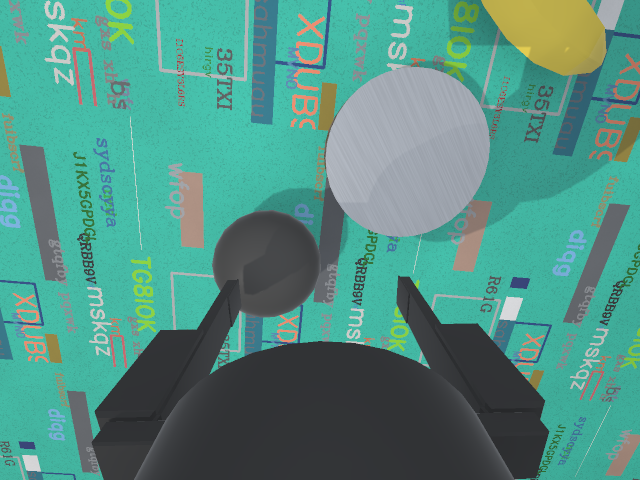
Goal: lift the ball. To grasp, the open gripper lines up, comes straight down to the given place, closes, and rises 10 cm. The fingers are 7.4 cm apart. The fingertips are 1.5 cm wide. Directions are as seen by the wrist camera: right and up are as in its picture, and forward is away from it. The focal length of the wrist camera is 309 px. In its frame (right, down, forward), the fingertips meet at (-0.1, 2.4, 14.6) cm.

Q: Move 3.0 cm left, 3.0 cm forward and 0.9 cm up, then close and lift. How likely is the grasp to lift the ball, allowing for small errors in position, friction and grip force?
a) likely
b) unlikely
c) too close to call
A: a
